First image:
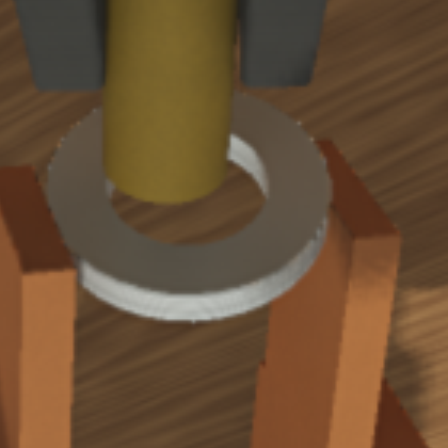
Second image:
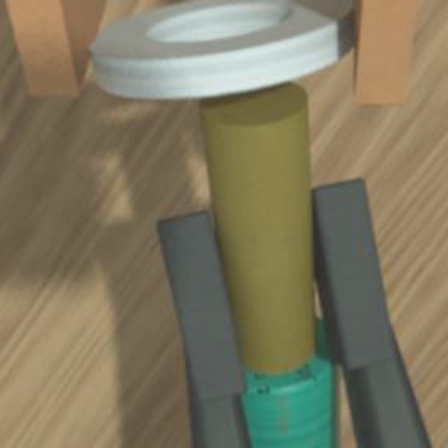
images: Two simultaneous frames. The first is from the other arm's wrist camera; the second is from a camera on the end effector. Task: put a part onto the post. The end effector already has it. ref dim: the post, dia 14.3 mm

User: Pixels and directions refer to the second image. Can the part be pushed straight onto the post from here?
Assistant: No. Swing the part's rear end 3° right and 9° towards the camera, pivoting on its leading end. Move the part 3.0 mm right and 2.0 mm towards the camera. Then slide it straight on.
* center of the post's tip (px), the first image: (165, 163)
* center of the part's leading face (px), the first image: (187, 183)
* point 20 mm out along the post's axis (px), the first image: (161, 293)
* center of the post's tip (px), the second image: (253, 100)
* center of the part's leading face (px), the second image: (225, 58)
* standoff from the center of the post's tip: 4.8 mm
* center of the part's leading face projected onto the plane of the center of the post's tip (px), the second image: (229, 95)
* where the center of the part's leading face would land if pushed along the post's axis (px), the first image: (189, 150)

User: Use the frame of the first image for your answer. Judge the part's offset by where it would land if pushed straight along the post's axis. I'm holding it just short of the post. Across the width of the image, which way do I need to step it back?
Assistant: To the left.

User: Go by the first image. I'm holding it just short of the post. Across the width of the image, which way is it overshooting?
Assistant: To the right.

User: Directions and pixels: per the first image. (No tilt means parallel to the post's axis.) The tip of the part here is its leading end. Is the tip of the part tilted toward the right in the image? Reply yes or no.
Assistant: no

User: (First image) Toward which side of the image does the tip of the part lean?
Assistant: Left
